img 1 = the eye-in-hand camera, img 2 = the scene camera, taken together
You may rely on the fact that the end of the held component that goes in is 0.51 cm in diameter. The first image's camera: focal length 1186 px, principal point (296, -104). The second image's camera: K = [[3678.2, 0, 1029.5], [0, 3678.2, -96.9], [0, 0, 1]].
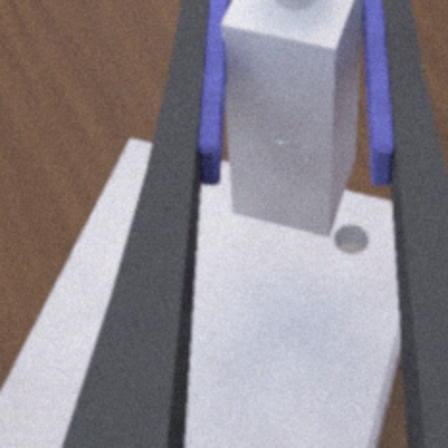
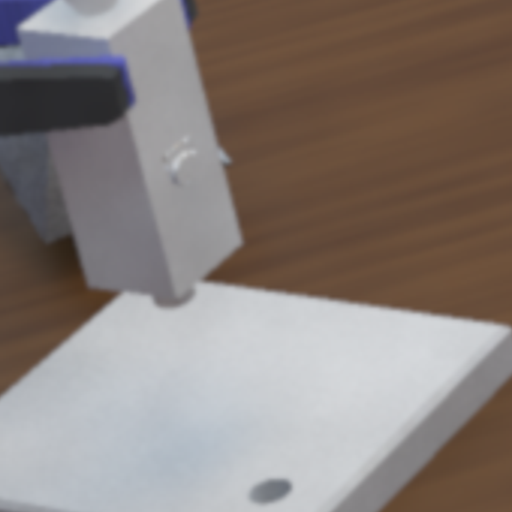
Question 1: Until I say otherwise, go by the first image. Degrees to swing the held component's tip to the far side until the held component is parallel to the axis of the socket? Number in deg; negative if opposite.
0
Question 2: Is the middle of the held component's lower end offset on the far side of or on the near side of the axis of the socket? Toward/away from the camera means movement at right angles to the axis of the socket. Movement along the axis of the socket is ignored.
Near side
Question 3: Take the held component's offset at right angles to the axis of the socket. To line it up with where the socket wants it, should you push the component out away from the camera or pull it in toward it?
Push out
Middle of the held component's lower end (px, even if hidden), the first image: (295, 206)
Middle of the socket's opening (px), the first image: (351, 239)
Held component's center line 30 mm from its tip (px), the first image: (294, 55)
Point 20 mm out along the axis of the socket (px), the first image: (355, 158)
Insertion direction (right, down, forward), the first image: [0.00, 0.77, 0.64]
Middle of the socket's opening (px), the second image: (270, 491)
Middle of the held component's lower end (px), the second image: (174, 298)
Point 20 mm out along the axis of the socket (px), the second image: (234, 352)
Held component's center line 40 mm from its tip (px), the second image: (97, 7)
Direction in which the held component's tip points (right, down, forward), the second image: [0.13, 0.90, 0.42]
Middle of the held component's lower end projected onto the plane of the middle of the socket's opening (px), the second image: (216, 452)
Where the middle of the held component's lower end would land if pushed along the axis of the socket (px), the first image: (295, 297)
